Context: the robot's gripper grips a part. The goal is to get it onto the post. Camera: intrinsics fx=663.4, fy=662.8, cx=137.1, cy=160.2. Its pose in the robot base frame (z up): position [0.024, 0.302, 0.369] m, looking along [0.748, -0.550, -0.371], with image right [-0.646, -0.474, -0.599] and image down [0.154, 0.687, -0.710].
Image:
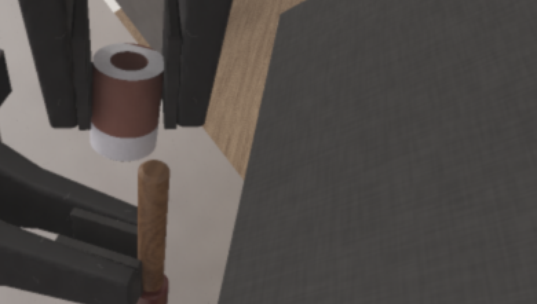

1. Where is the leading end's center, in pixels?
(123, 141)

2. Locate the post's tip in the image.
(154, 168)

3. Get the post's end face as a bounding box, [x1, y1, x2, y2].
[142, 159, 165, 177]

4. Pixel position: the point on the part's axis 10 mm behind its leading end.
(126, 100)

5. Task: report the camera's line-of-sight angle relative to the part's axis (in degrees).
53

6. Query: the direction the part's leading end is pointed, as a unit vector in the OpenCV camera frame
[-0.07, 0.78, 0.63]

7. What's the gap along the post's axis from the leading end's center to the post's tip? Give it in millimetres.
2.7 mm

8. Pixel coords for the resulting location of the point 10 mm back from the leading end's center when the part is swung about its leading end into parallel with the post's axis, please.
(122, 105)

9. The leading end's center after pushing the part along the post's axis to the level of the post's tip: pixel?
(123, 150)

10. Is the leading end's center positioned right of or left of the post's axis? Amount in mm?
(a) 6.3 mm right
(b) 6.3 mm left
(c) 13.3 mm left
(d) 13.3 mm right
b

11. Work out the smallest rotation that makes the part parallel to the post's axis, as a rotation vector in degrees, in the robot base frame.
[-8, -1, -7]

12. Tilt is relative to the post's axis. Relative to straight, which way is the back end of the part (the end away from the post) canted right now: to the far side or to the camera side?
Far side

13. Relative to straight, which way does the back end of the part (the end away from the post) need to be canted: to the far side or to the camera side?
Camera side

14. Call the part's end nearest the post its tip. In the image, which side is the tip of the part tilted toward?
Left

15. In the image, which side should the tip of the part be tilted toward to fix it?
Right

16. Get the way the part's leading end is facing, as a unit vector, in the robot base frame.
[0.63, 0.22, -0.74]

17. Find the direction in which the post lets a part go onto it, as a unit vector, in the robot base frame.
[0.66, 0.05, -0.75]

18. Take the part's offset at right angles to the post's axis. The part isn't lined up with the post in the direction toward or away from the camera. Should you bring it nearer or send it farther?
Nearer

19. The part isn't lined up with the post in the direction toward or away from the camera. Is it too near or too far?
Too far

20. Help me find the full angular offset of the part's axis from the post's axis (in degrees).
10
